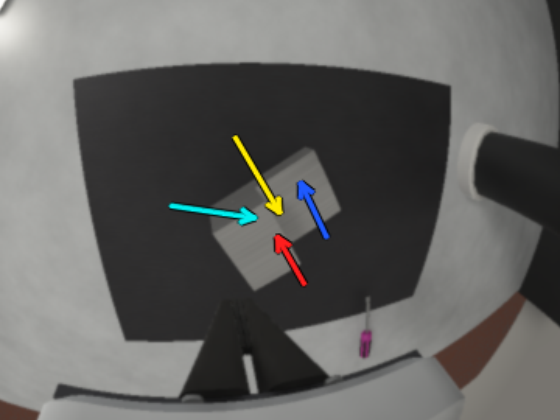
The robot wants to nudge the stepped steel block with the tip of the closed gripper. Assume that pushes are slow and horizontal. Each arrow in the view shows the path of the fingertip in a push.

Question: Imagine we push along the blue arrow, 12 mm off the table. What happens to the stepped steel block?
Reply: It slides, and turns counterclockwise by about 40° (seen from above).
